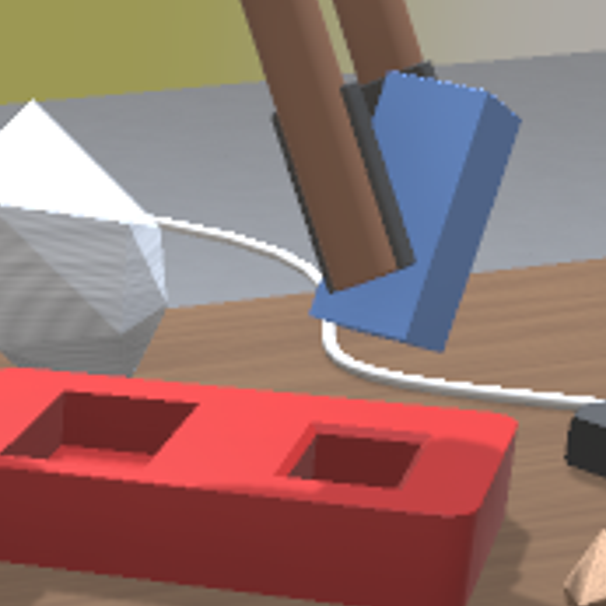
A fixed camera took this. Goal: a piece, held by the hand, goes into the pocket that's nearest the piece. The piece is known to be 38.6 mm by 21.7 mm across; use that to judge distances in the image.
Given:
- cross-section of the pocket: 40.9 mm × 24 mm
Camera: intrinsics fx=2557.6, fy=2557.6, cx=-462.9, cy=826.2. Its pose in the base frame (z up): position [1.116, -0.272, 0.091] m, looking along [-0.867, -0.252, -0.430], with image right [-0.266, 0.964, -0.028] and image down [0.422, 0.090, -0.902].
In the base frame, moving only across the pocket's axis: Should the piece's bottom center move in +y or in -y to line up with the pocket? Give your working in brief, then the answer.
Move right ≈ -1.9 mm, along [0.04, 1.00, 0.00]
Move away from the camera ≈ -1.3 mm, along [-1.00, 0.04, 0.00]
y: -1.9 × 1.0 + -1.3 × 0.04 = -2.0 mm
So: -y
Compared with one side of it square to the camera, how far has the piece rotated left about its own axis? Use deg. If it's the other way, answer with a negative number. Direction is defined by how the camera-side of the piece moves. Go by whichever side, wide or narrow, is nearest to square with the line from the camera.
+14
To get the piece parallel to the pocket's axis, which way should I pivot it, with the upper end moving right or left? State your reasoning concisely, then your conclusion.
Bottom at [377, 335]
50 mm back along its center line: [451, 111]
If it were straight, that would be at [403, 107]
The difference has a component of 49.1 px right
At about 4.81 px/mm, that's 49.1 / 4.81 = 10.2 mm
Its upper end leans asin(10.2 / 50) = 12° that way, so its bottom points left
So: Left
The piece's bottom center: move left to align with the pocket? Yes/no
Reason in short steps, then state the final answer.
Bottom at [377, 335], pocket at [354, 454]
Gap along the axis ≈ 27.6 mm
Pushed straight in, it lands at [363, 453]
Its miss has a component of 8.5 px right
Scale that way ≈ 4.55 px/mm
Offset = 8.5 / 4.55 = 1.9 mm
So: Yes
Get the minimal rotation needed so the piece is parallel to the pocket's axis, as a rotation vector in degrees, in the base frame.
[13, 15, 0]
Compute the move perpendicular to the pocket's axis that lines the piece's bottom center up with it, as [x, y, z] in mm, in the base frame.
[1.3, -1.9, 0.0]
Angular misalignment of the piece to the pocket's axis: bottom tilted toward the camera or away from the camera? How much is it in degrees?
Toward, 16 degrees
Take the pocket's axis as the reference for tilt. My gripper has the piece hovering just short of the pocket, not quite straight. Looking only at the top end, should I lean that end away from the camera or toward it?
Toward the camera.
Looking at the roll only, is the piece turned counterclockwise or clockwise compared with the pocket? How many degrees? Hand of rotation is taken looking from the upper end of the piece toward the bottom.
Clockwise, 8 degrees
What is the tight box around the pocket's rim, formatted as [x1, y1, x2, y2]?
[283, 424, 423, 486]
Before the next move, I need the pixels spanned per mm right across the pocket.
4.6
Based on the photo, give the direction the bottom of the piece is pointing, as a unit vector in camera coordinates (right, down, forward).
[-0.25, 0.94, 0.24]
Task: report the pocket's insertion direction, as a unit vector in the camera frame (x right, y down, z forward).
[0.03, 0.90, 0.43]
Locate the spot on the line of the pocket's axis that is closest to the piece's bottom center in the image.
[368, 336]
